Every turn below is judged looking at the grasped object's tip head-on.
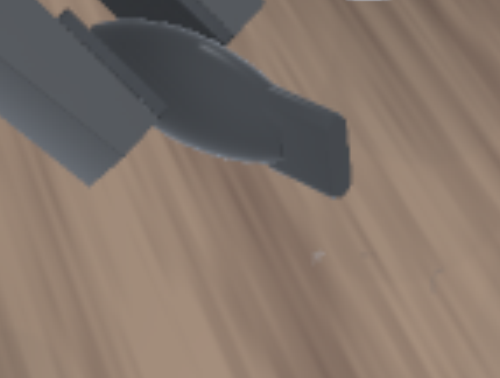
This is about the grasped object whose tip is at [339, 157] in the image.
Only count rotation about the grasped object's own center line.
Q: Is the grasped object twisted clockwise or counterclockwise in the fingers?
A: clockwise
